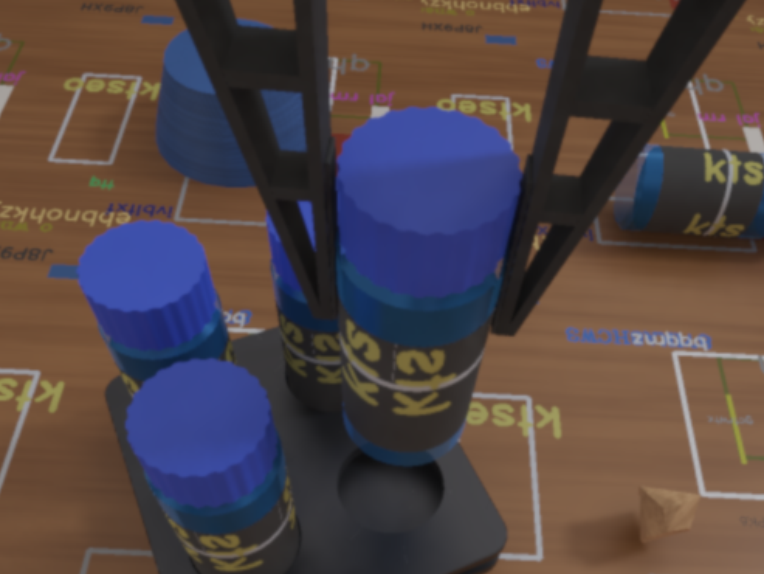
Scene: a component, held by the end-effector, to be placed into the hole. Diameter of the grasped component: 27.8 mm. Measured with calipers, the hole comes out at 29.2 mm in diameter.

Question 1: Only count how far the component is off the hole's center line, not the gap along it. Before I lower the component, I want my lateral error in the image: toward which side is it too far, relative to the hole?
The right.
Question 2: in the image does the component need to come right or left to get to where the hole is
left
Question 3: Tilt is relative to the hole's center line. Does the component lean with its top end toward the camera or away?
toward
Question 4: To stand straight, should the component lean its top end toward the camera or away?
away
